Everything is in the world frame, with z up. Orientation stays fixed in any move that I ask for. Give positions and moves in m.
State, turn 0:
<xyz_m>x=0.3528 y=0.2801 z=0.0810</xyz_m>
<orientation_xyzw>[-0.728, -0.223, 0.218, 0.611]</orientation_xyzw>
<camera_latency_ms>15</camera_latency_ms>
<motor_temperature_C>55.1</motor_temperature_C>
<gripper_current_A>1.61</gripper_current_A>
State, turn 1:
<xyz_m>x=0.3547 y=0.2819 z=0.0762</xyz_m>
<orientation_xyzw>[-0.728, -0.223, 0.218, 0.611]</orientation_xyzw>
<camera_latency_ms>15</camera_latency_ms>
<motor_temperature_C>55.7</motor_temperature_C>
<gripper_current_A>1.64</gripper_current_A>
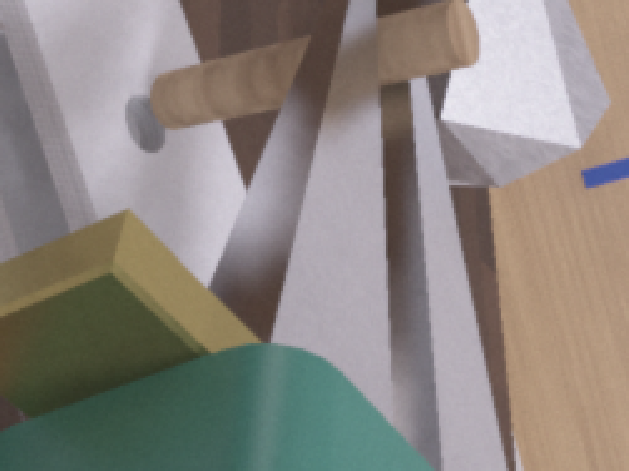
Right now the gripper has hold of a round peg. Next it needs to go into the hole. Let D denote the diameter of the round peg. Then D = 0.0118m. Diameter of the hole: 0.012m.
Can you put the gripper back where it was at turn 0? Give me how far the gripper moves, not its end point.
x=-0.0019 y=-0.0018 z=0.0048
